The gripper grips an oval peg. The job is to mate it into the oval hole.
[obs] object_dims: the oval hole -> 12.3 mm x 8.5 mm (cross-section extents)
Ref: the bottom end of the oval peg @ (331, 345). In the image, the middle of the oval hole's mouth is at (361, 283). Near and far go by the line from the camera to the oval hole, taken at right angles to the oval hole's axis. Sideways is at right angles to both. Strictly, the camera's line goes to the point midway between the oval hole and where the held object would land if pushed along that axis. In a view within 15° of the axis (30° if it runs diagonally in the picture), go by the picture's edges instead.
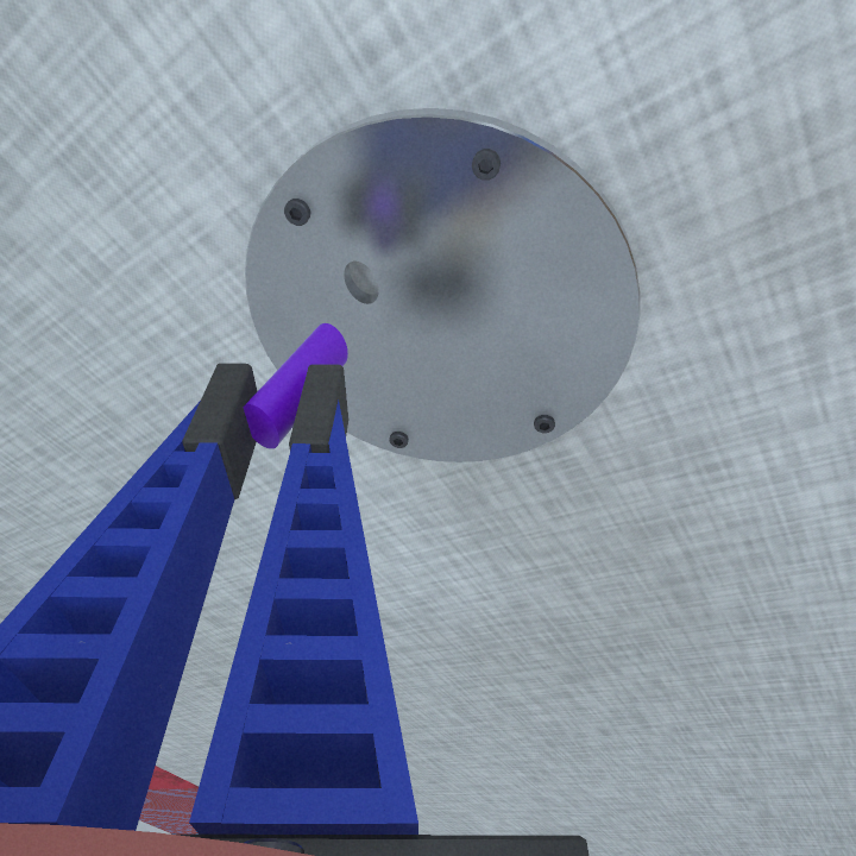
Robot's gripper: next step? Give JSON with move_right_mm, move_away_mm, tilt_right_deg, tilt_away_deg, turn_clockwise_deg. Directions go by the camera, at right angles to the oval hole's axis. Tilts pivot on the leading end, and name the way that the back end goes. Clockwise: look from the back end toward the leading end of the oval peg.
{"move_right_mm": 0.0, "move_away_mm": 0.0, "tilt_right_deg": 12, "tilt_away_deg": -9, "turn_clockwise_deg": -18}
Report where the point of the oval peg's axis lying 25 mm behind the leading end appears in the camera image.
(267, 419)
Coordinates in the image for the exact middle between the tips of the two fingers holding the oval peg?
(285, 393)
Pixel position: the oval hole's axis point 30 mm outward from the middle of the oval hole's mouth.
(328, 352)
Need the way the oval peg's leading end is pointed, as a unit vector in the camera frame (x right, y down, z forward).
[0.40, -0.67, 0.63]
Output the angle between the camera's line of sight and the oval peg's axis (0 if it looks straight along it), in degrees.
50°
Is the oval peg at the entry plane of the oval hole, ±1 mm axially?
No
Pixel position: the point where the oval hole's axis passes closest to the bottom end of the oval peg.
(331, 345)
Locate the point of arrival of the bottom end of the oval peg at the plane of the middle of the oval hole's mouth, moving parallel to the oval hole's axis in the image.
(361, 283)
